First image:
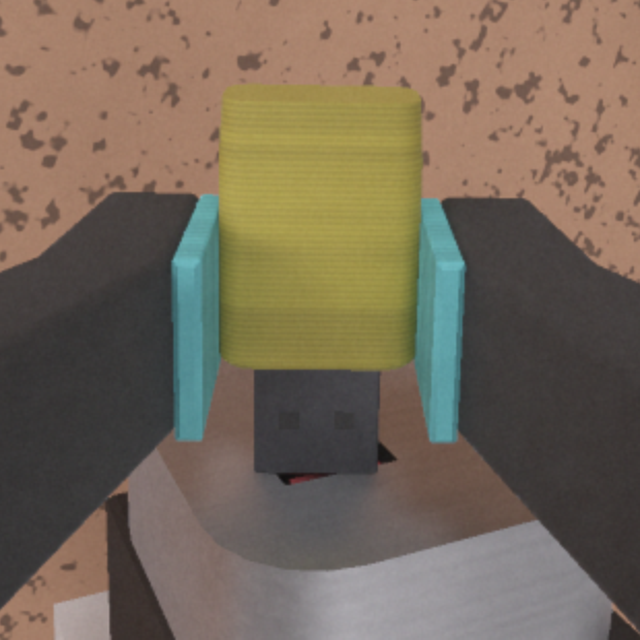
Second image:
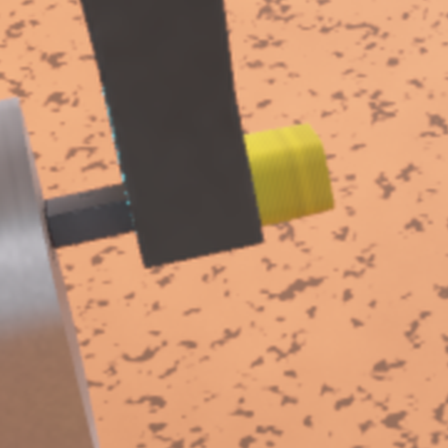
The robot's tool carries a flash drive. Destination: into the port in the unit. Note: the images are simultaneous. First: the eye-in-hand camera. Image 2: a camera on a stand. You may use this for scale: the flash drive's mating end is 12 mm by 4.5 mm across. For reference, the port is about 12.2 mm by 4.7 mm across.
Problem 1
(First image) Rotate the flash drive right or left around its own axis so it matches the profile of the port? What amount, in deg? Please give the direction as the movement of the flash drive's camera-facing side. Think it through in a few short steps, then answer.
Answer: Across its tip, its midline runs from [255, 462] to [376, 463]
Matched to the port, that would run from [258, 475] to [370, 451]
So it's rolled about 24° left
=> right, 24°
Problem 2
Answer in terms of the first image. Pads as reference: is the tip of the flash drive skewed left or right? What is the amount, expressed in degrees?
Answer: 0°
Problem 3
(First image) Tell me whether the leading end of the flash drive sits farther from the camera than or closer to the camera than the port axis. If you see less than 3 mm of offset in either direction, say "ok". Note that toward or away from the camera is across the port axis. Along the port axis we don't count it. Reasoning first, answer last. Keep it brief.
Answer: The first image: tip at [315, 463], port at [333, 461]
The second image: tip at [48, 224], port at [48, 231]
Let g be the gap along the axis, d the offset away from the first image's camera, and s the offset to the right in the first image
s ≈ -1.7 mm
In the first image it looks -0.2 mm out along the axis: 0.87 g + 0.49 d = -0.2
In the second image it looks -1.0 mm across the axis (down is positive): 0.98 d + 0.2 s = -1.0
Solving: g = 0.1 mm, d = -0.7 mm
=> ok
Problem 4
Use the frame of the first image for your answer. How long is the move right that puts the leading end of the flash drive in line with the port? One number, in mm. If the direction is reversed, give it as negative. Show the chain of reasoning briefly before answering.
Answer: Tip at [315, 463], port at [333, 461]
Gap along the axis ≈ 0.2 mm
Pushed straight in, it lands at [315, 464]
Its miss has a component of 17.4 px left
Scale that way ≈ 10.07 px/mm
Offset = 17.4 / 10.07 = 1.7 mm
=> 1.7
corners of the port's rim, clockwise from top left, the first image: [267, 462], [377, 439], [398, 460], [284, 485]
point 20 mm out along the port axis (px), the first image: [336, 270]
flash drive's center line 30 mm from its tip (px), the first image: [320, 168]
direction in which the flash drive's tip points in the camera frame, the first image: [-0.02, 0.98, 0.21]
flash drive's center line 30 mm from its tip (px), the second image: [269, 176]
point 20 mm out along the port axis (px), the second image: [196, 199]
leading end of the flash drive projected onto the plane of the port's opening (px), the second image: [47, 224]
